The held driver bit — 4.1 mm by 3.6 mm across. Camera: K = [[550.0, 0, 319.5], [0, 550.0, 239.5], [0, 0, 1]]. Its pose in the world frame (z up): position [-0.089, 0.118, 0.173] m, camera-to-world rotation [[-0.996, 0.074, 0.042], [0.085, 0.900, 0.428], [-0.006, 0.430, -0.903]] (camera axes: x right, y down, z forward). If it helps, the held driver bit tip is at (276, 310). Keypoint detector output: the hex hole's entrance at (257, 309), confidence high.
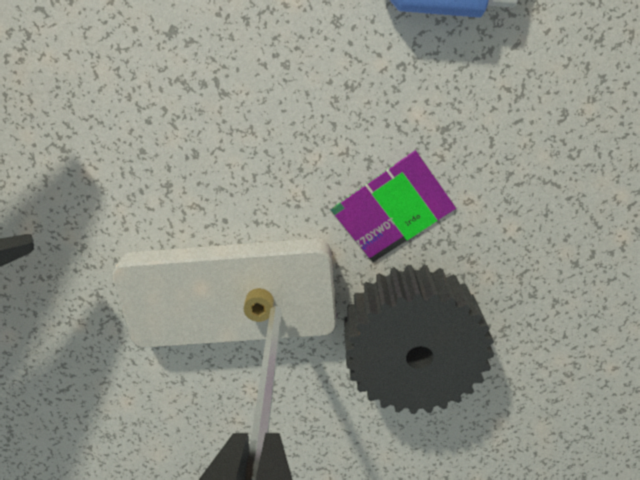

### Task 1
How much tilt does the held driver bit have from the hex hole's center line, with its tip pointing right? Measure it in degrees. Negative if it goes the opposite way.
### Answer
0
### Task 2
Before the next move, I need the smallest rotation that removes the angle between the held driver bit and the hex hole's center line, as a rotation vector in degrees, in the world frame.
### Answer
[-6, 2, 0]
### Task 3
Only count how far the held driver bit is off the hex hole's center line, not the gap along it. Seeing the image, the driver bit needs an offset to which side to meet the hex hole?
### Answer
The left
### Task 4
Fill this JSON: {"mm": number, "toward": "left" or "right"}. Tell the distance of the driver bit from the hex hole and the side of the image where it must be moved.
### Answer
{"mm": 6.1, "toward": "left"}
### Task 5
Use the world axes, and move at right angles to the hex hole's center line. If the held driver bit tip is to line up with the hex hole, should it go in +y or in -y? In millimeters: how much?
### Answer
0.7 mm -y
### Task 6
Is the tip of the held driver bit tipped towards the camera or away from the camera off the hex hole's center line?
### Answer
Away
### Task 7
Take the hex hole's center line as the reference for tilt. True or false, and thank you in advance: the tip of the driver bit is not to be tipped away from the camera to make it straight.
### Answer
True
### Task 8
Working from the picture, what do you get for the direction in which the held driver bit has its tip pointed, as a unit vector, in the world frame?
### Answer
[0.03, 0.10, -0.99]
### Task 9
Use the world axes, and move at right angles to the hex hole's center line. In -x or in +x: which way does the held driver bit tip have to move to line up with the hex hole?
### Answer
+x
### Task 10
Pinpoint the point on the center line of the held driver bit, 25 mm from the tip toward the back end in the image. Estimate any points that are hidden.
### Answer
(271, 349)
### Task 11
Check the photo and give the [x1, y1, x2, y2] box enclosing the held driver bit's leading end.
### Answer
[270, 305, 281, 316]
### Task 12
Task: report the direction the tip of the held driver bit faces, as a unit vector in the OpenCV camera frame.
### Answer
[-0.02, -0.34, 0.94]
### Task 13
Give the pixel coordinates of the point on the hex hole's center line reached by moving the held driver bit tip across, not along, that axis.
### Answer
(257, 310)
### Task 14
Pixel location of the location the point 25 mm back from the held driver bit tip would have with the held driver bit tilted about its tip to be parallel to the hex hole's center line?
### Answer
(269, 357)
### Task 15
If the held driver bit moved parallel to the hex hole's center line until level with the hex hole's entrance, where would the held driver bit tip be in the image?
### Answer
(276, 310)
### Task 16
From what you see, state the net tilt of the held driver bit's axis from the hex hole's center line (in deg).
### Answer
6
